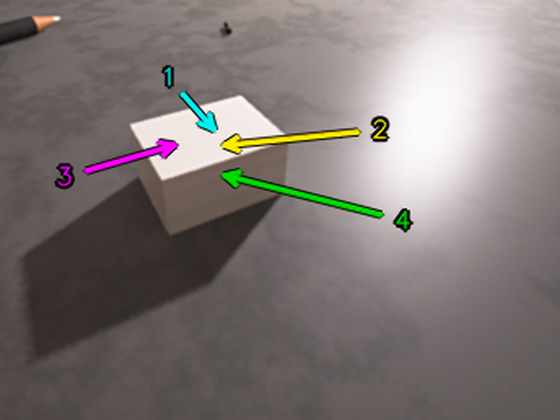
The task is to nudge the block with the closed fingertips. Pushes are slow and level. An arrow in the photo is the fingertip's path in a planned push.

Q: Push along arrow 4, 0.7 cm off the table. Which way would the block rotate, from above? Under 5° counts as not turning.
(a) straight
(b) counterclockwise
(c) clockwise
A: b
